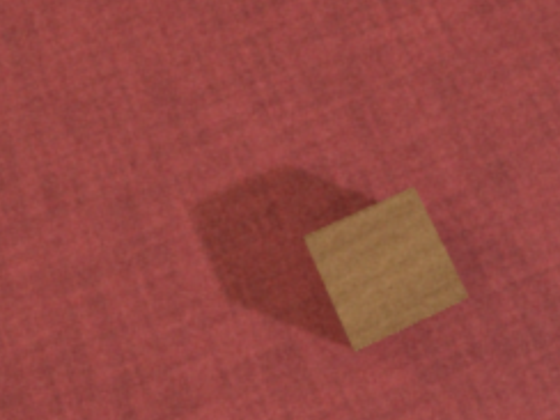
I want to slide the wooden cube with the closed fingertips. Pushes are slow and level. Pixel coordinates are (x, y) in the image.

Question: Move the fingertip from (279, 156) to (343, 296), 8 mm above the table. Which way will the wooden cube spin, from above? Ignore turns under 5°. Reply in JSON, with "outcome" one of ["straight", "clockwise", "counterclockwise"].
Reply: {"outcome": "counterclockwise"}
